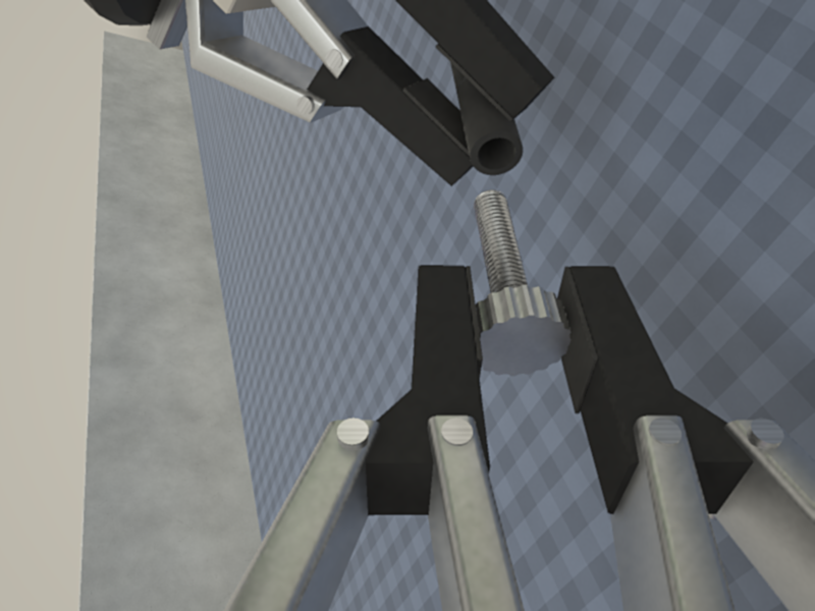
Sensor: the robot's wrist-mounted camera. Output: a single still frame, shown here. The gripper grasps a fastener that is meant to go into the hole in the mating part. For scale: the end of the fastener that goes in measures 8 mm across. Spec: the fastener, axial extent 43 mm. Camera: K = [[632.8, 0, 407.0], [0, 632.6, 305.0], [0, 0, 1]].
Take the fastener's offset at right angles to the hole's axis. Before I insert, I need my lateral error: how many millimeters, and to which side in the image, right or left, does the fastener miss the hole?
4 mm, left

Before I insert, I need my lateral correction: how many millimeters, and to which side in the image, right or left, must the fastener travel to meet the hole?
4 mm, right

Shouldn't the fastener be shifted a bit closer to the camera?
Yes

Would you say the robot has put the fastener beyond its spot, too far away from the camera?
Yes
